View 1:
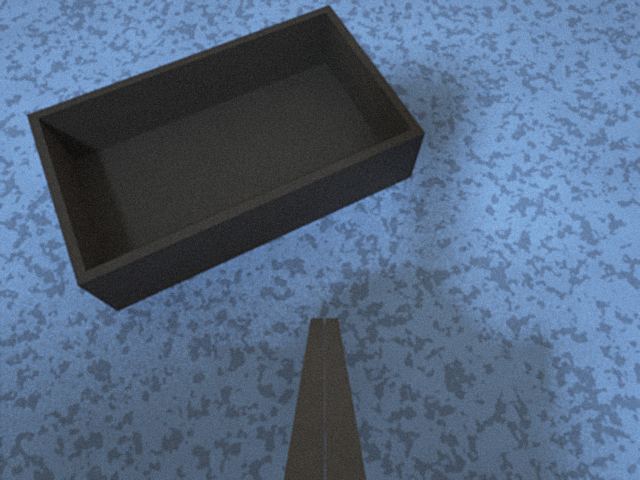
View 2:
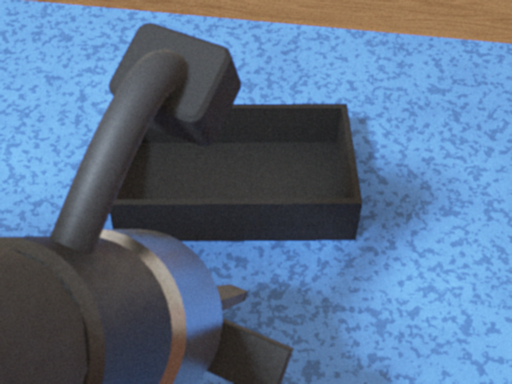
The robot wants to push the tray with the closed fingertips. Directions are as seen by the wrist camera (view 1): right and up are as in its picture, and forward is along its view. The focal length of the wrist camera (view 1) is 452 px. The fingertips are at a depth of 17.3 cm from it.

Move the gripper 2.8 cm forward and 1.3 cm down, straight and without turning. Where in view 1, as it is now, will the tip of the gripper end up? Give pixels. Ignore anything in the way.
[324, 340]

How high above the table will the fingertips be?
-1.6 cm

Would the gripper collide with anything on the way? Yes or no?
Yes

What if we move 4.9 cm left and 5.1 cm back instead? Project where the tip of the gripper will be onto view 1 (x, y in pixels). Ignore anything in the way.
[144, 358]

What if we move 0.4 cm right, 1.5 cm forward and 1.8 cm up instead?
[332, 274]

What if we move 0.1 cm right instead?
[327, 323]
